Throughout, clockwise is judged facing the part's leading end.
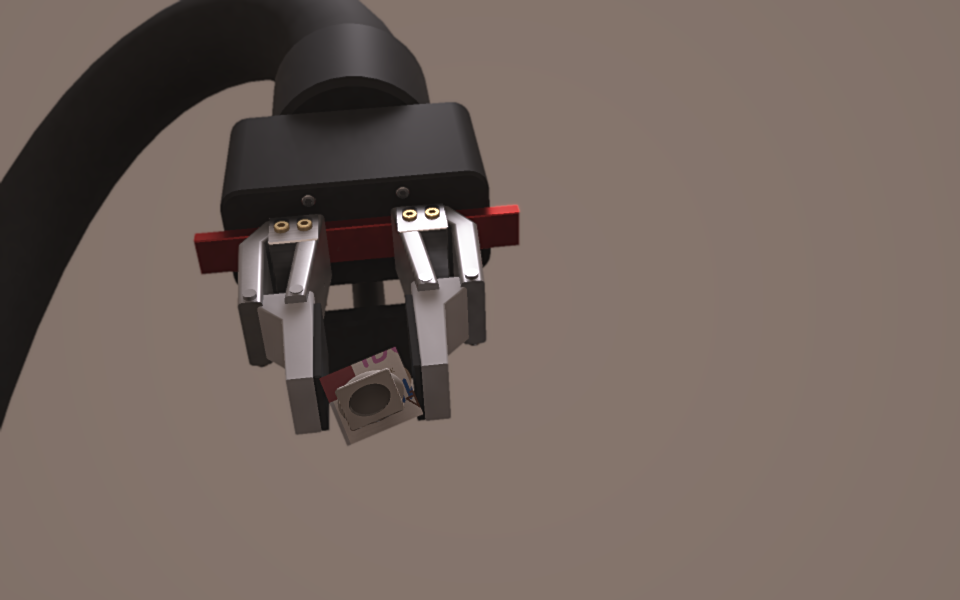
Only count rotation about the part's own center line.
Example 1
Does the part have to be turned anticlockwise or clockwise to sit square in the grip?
clockwise
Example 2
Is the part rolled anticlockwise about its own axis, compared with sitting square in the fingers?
yes
